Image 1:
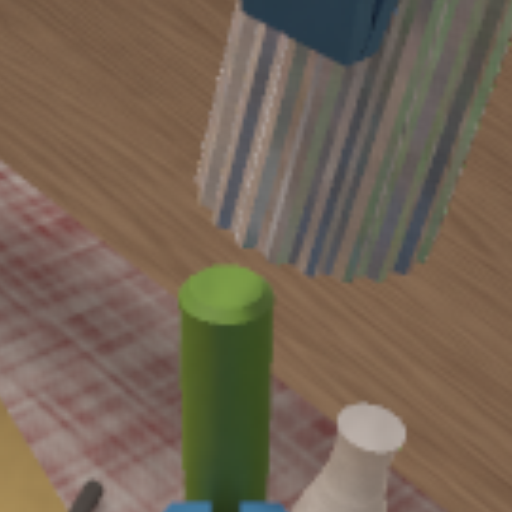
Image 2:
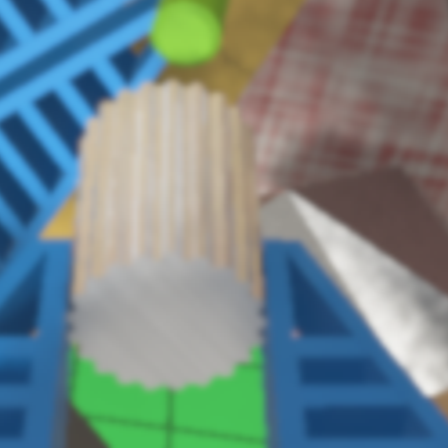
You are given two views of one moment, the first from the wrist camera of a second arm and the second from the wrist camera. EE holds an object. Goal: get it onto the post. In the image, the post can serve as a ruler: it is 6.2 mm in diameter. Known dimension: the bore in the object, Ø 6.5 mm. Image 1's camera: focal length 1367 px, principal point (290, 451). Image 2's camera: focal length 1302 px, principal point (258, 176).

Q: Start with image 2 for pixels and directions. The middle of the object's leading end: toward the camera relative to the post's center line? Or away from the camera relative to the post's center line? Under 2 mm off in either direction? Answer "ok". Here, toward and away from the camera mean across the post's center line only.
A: away

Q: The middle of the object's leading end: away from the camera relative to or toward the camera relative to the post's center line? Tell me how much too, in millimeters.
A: 6 mm away

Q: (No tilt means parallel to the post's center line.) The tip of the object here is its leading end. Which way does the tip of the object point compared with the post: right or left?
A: Left
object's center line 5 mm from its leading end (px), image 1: (339, 132)
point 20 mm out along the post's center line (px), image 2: (152, 150)
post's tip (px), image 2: (184, 38)
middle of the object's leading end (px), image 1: (316, 207)

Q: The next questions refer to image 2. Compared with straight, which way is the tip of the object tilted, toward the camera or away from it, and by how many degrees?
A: Toward the camera, 8°

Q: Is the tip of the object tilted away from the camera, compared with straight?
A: No
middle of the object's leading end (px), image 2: (169, 149)
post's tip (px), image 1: (226, 286)
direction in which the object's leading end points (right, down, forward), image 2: [-0.05, -0.65, 0.76]
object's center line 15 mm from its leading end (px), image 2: (167, 275)
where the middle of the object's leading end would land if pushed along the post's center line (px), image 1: (310, 322)
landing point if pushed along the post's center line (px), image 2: (181, 103)
